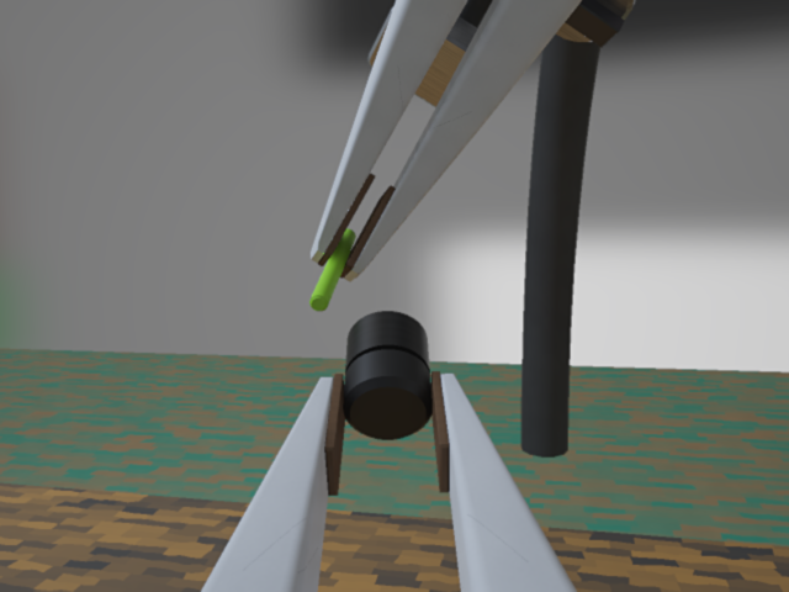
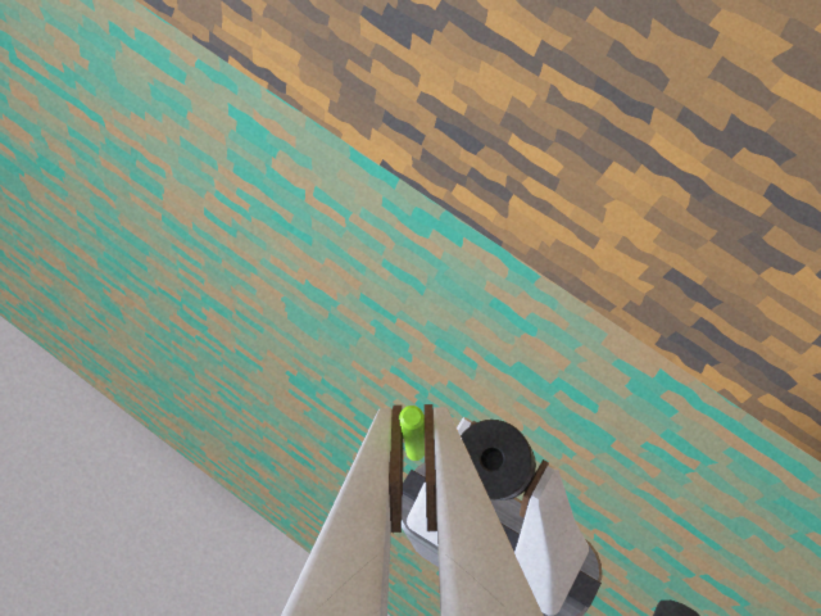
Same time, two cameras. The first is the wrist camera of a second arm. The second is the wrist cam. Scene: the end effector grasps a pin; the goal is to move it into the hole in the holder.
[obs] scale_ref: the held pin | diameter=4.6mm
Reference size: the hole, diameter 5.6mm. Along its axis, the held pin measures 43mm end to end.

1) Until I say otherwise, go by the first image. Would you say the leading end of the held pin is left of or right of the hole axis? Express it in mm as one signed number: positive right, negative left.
-17
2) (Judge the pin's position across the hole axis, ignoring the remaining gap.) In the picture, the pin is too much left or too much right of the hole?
Too much left
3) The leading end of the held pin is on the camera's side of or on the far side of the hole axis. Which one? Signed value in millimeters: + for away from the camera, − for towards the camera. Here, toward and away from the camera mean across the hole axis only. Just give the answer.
-6
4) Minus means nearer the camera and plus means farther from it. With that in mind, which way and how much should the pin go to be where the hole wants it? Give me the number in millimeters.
+6 mm
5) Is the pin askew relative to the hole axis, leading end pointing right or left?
Left
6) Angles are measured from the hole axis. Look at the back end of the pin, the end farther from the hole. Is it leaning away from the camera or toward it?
Away
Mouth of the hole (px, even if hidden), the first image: (387, 341)
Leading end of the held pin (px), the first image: (318, 304)
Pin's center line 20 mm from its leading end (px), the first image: (333, 268)
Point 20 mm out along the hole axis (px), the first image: (387, 292)
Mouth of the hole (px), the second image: (491, 458)
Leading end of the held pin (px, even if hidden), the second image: (415, 451)
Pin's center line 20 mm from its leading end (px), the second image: (414, 437)
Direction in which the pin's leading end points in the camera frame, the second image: [0.02, 0.34, 0.94]
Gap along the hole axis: 5 mm
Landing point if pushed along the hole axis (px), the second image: (420, 453)
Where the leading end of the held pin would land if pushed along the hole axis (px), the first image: (316, 318)
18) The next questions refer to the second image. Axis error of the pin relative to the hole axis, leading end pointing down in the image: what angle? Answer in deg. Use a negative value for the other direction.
4
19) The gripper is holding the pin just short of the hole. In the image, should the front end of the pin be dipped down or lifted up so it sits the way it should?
up
